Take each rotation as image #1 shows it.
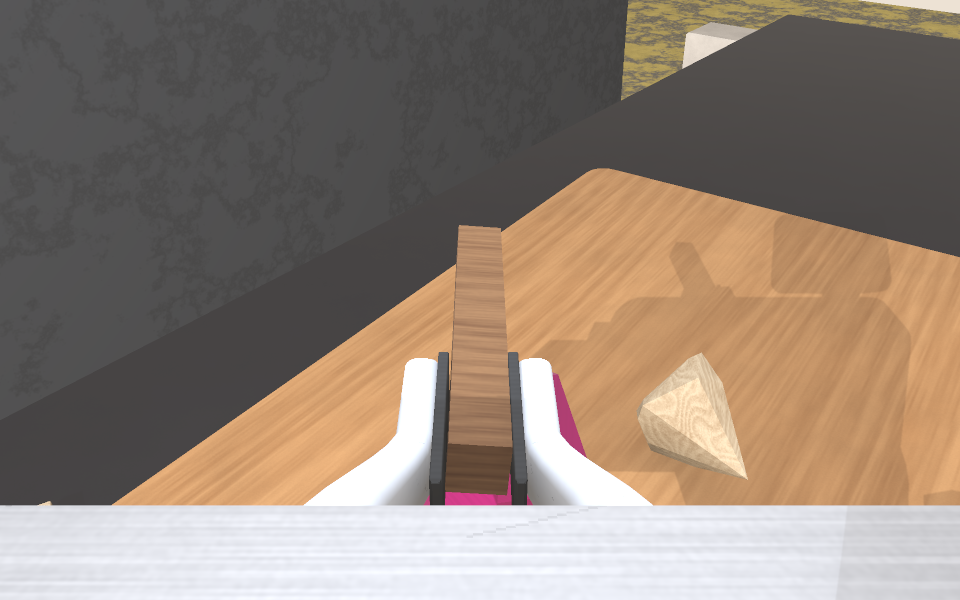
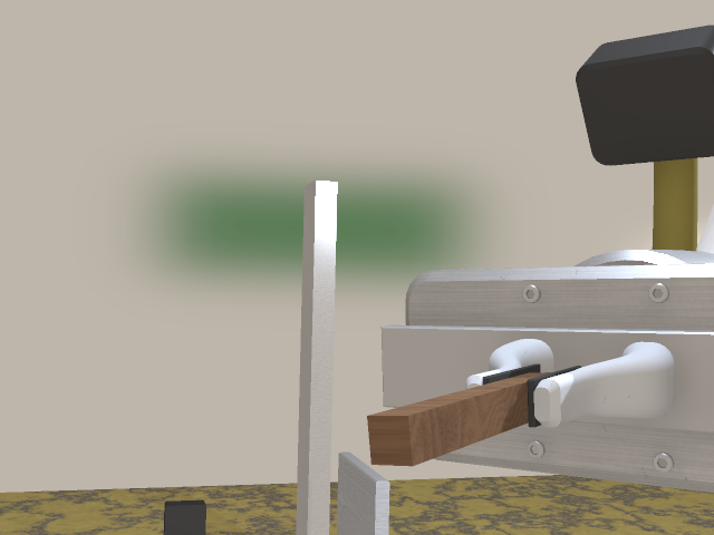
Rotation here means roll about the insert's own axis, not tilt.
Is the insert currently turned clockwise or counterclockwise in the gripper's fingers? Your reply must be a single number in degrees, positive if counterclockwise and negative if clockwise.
-4

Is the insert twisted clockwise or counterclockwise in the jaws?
Clockwise
